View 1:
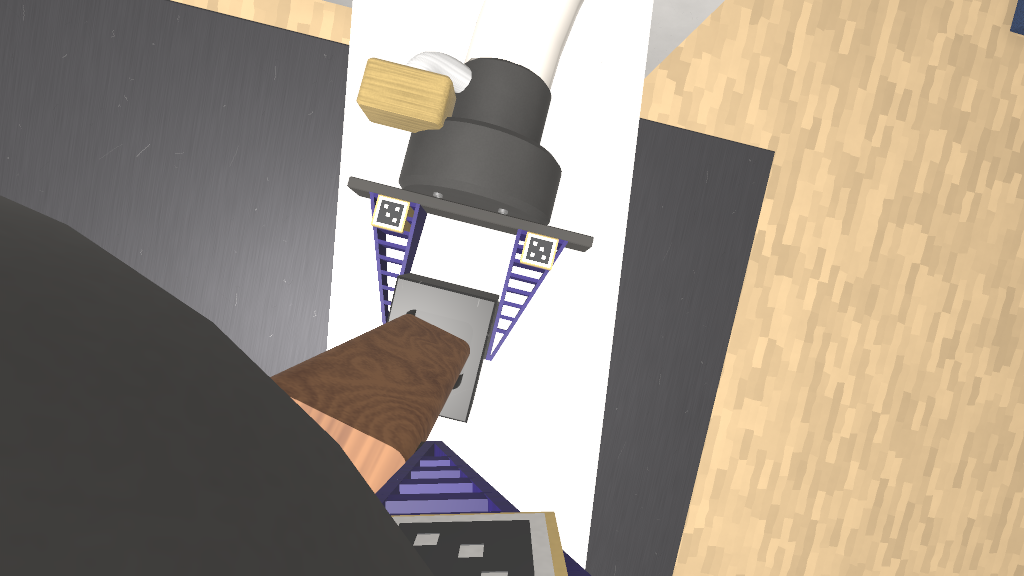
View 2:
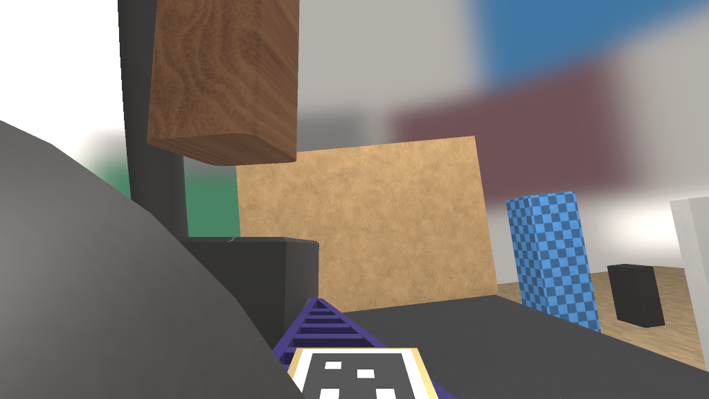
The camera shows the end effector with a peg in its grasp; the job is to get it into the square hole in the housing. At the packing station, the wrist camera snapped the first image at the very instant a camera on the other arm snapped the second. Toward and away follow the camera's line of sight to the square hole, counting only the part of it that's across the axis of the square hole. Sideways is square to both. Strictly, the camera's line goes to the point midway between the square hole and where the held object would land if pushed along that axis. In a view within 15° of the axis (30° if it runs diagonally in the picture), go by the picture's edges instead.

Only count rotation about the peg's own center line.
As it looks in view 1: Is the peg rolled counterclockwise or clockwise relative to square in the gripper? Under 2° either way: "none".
Clockwise
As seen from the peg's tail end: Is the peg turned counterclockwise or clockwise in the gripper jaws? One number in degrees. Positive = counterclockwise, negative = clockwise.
-27.8
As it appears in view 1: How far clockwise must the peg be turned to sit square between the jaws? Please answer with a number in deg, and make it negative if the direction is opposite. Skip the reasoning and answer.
-27.8
